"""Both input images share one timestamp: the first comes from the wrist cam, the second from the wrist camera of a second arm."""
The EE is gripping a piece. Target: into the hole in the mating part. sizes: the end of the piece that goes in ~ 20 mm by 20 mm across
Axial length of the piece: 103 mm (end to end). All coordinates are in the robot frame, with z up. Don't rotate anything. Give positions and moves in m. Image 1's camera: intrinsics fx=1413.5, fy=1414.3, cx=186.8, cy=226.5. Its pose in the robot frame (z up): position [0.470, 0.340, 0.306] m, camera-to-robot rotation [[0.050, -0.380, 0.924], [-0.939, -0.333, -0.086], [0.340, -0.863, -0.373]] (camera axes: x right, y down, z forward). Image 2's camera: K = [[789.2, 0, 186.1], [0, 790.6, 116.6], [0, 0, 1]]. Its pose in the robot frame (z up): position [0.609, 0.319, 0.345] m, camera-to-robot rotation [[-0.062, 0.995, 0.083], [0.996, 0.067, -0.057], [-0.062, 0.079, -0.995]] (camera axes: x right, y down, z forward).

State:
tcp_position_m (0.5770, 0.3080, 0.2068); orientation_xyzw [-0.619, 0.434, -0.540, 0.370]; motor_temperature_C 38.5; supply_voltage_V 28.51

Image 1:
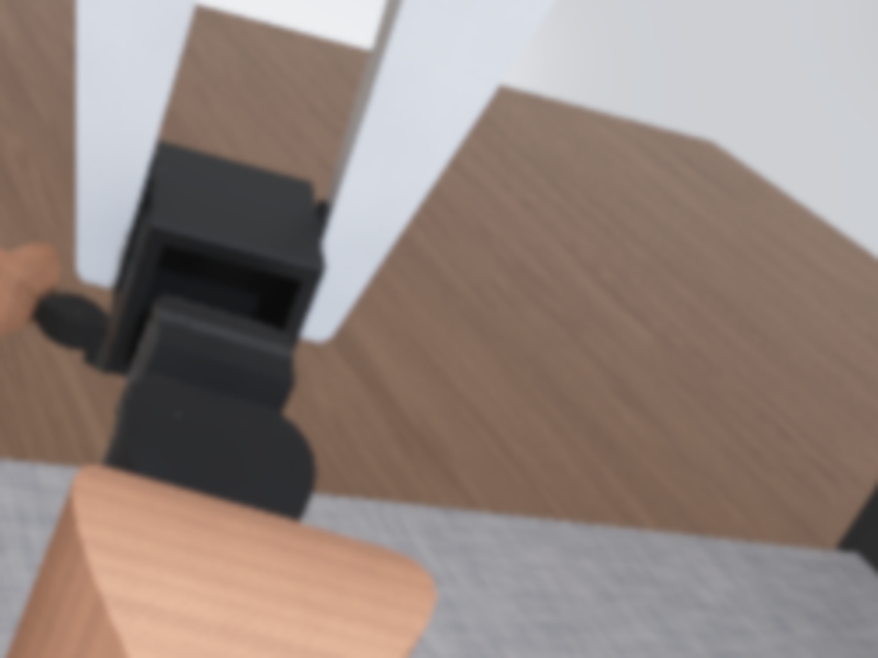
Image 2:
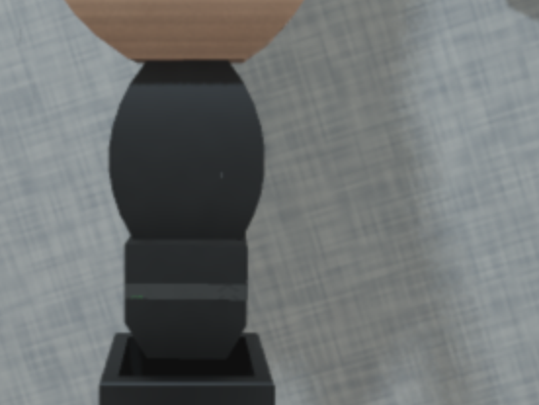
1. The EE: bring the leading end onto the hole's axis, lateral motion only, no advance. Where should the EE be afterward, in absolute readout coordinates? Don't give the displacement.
(0.5767, 0.3079, 0.2111)
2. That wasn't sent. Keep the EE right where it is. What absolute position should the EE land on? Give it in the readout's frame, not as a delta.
(0.5770, 0.3080, 0.2068)
